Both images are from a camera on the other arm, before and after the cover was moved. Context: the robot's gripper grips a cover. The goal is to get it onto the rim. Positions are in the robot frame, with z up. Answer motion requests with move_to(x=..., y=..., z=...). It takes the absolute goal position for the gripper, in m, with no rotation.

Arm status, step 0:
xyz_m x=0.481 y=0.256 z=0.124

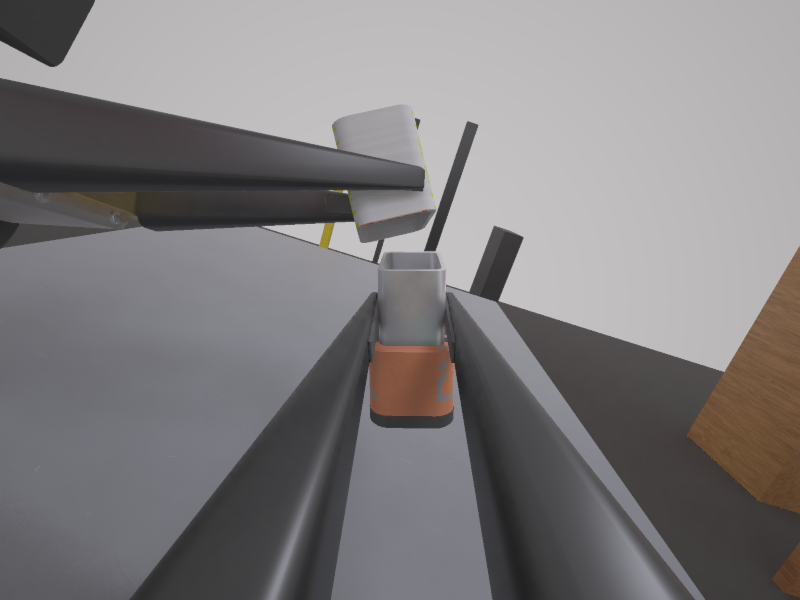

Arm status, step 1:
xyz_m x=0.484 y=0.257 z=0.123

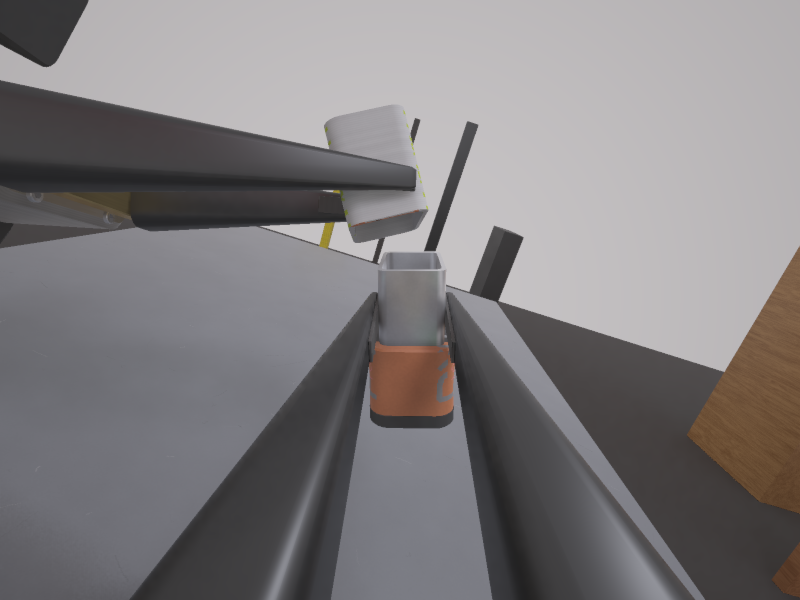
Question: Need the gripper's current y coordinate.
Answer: 0.257 m
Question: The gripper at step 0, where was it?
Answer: x=0.481 y=0.256 z=0.124
